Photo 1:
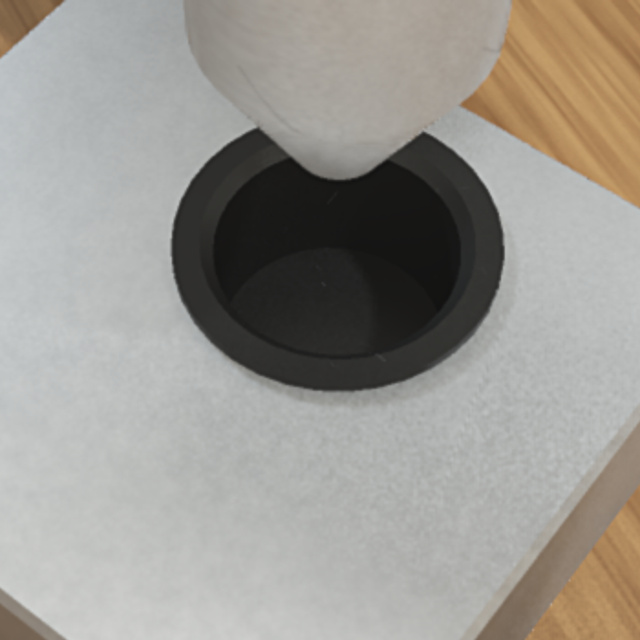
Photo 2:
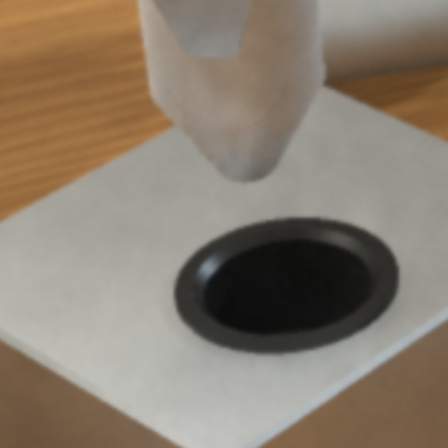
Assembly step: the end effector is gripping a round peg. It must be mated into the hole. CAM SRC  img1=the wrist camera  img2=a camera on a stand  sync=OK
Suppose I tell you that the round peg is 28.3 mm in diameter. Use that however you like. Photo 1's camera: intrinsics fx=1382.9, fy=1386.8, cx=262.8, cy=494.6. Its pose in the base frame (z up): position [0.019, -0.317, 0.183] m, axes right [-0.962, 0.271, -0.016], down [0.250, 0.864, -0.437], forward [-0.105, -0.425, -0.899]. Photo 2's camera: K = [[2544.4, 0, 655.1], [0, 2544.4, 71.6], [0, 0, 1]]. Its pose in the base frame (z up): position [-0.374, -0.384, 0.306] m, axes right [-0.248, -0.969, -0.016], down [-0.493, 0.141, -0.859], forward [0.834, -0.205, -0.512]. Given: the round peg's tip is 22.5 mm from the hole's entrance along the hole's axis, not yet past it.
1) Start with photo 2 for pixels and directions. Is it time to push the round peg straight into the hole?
No. Shift the round peg 4.3 mm to the right and 1.6 mm nearer to the camera. Then guide it straight in.
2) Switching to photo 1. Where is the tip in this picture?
(338, 141)
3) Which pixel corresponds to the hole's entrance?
(337, 240)
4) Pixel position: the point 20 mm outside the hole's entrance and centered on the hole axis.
(343, 122)
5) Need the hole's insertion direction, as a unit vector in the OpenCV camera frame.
[0.02, 0.44, 0.90]
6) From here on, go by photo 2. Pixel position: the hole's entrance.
(286, 279)
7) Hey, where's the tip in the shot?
(248, 167)
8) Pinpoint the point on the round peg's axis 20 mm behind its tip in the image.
(235, 63)
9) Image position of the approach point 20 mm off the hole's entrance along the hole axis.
(276, 181)
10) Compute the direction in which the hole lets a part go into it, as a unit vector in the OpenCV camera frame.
[0.02, 0.86, 0.51]
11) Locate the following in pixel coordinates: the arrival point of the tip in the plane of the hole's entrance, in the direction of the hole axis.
(260, 277)
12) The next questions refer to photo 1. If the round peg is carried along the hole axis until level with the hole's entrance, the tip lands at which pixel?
(332, 273)
